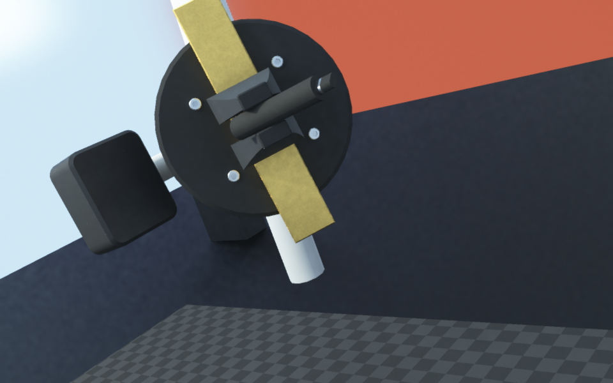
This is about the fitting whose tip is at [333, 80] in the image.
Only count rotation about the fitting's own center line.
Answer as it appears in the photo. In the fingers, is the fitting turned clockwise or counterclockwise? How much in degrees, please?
Counterclockwise, 32°
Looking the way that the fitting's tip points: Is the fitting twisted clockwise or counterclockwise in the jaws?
Clockwise
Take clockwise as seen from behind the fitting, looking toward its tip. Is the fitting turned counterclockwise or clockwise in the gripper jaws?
Clockwise
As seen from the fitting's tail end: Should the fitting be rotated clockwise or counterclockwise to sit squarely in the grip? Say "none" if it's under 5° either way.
Counterclockwise
